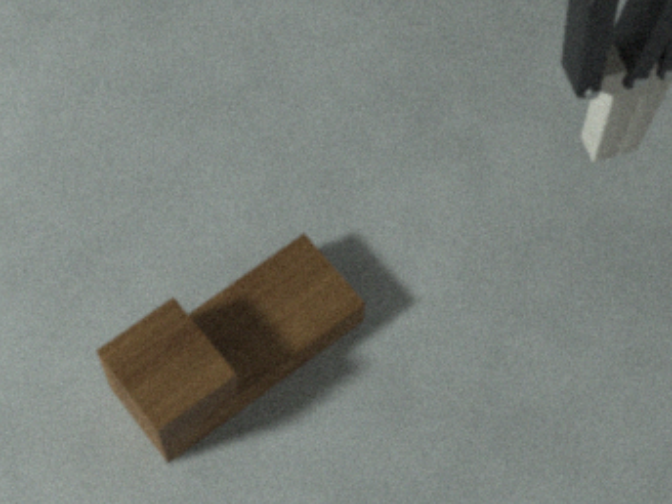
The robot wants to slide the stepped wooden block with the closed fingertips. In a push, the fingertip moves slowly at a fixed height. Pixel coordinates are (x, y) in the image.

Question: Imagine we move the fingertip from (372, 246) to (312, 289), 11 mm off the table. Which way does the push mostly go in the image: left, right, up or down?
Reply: left

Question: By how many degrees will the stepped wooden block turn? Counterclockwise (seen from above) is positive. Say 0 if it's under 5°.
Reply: 0
